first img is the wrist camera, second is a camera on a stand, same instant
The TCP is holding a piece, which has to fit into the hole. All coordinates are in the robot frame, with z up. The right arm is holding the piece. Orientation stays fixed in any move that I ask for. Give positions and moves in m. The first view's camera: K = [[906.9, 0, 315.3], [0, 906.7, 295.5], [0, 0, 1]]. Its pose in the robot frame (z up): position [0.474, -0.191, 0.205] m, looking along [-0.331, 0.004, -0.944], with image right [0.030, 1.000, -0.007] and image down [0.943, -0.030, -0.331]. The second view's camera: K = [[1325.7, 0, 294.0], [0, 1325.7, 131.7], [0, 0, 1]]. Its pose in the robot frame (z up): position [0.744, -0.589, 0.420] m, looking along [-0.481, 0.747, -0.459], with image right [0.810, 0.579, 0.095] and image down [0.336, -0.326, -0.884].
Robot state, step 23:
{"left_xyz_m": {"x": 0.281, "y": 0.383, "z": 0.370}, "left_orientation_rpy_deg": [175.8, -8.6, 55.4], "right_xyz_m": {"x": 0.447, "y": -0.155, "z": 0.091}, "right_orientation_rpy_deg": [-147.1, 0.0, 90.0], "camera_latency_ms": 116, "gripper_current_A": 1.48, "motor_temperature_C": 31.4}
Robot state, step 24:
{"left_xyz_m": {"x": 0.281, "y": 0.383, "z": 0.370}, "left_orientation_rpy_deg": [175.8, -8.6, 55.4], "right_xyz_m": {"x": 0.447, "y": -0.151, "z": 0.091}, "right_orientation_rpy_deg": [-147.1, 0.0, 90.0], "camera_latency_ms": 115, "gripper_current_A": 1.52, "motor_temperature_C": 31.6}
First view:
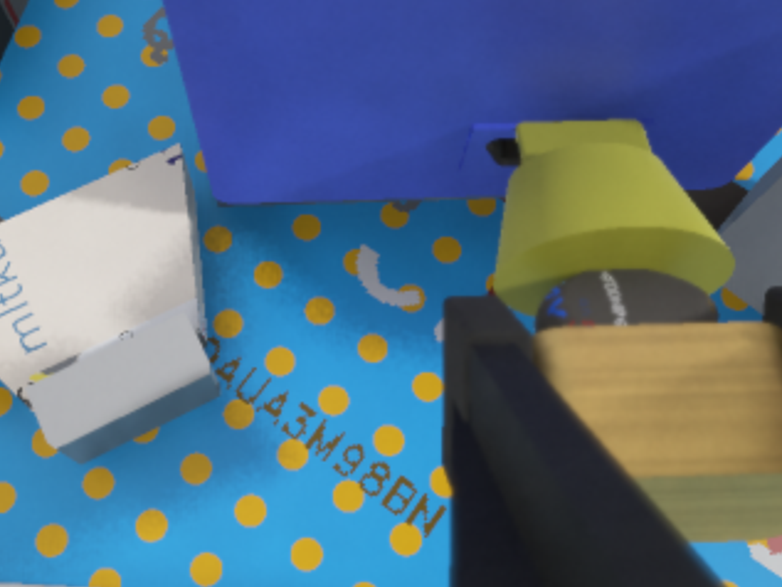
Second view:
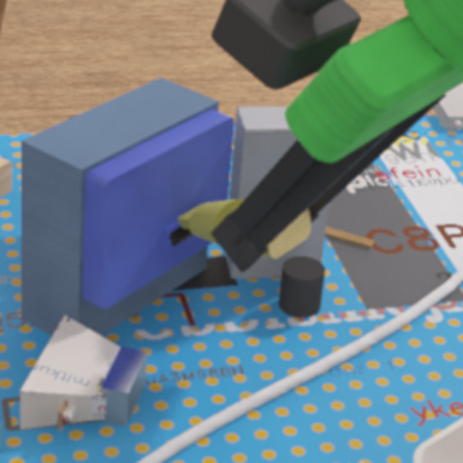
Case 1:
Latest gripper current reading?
1.52 A
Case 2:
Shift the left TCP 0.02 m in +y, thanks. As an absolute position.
{"x": 0.281, "y": 0.403, "z": 0.370}
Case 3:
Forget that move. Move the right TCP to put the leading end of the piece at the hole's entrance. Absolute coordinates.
{"x": 0.444, "y": -0.152, "z": 0.081}
